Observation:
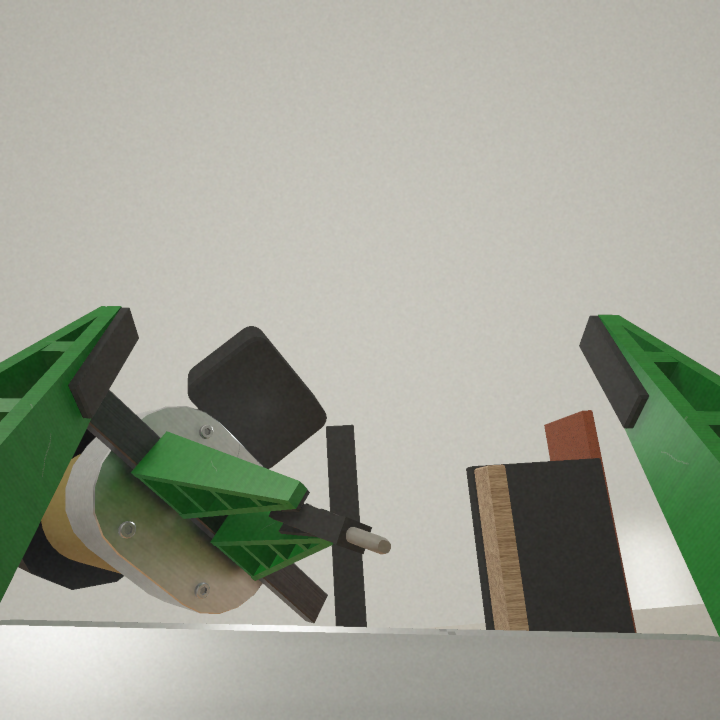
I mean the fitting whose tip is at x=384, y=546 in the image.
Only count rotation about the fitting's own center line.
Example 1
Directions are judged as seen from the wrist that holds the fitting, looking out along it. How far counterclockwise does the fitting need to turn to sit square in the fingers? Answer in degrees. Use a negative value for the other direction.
20
